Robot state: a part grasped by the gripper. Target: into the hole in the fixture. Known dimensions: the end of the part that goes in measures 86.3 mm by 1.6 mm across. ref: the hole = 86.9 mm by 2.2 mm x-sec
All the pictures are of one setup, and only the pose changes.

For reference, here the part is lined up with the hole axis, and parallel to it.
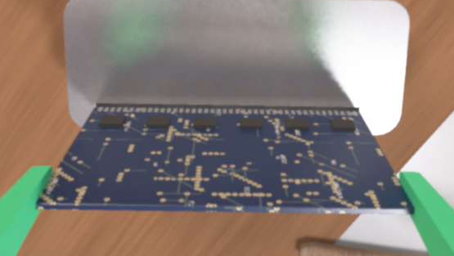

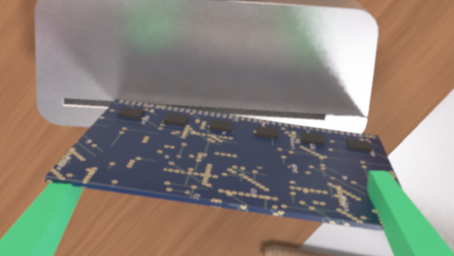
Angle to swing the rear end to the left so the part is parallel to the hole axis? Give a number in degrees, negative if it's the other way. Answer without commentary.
-5
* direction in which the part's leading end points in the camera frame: [0.07, -0.21, 0.97]
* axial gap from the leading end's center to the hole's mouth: 3.8 mm

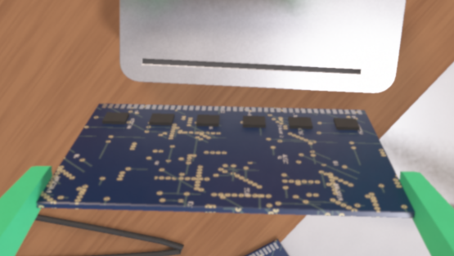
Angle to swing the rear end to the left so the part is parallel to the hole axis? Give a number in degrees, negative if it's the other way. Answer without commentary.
-2
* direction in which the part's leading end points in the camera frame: [0.02, -0.28, 0.96]
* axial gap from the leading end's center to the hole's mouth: 45.2 mm

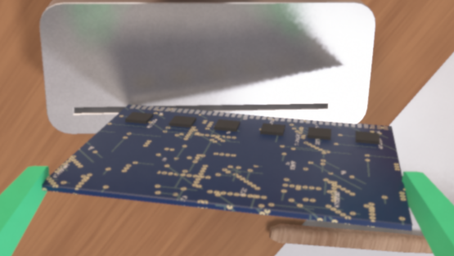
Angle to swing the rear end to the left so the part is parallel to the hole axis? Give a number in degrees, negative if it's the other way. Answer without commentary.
-14
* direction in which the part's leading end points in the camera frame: [0.17, -0.23, 0.96]
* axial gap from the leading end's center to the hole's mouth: 12.0 mm

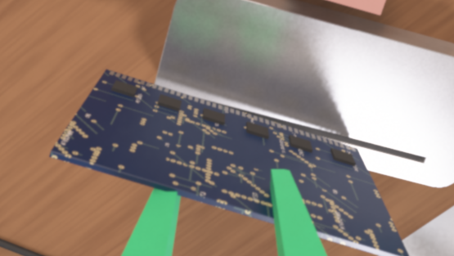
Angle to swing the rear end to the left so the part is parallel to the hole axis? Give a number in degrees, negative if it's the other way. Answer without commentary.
0
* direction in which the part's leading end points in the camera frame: [-0.01, -0.27, 0.96]
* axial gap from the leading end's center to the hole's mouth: 4.9 mm

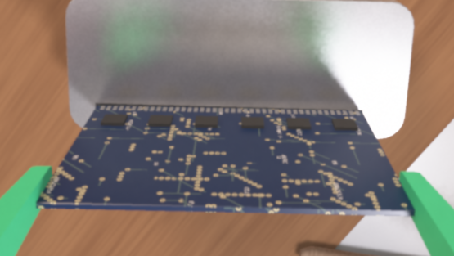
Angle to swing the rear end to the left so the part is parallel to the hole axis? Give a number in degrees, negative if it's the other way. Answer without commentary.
-1
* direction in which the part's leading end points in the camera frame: [0.01, -0.27, 0.96]
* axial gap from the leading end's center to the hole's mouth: 0.7 mm

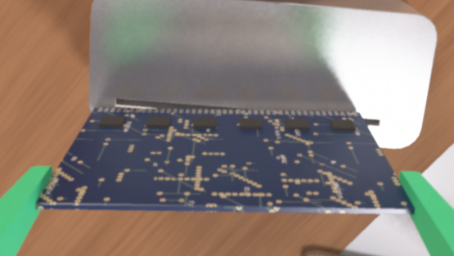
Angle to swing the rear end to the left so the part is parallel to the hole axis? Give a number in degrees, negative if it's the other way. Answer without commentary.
0
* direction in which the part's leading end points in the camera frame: [-0.01, -0.26, 0.96]
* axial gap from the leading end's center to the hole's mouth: 1.2 mm

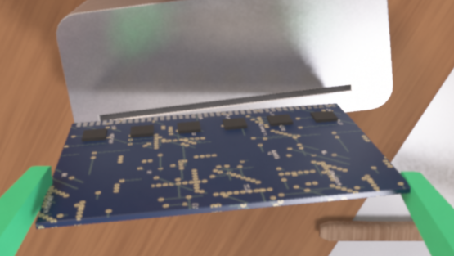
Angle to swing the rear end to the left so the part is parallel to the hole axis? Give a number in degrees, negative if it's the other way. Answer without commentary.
7
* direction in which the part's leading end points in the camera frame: [-0.13, -0.24, 0.96]
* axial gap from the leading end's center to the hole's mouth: 10.5 mm
